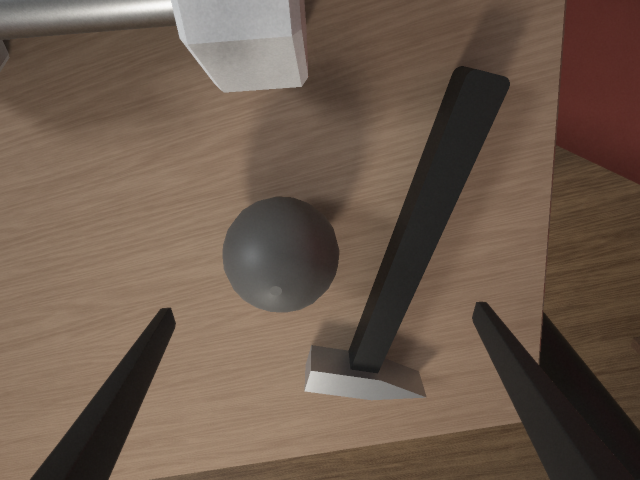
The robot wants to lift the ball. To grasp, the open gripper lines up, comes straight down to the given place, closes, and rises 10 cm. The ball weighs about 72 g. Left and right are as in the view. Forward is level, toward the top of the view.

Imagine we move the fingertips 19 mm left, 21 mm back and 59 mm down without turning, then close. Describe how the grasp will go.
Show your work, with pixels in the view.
Open fingertips: [186, 265] and [384, 261]
Their height above the table: 38 mm
Way in: clear.
The fingers overlap it by 23 mm from their tips.
Width at the pads: 58 mm
Once gripped, the pads press on it about 10° from head-on.
Weight: about 72 g
Center of mass: [281, 254], 2 mm horizontally from the middle of where it's gripped
The pads can hold that.
Answer: It's held firmly, and lifts cleanly.

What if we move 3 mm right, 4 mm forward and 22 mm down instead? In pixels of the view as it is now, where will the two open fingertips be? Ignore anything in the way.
[199, 268] and [461, 263]

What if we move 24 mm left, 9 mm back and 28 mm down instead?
[145, 285] and [386, 280]
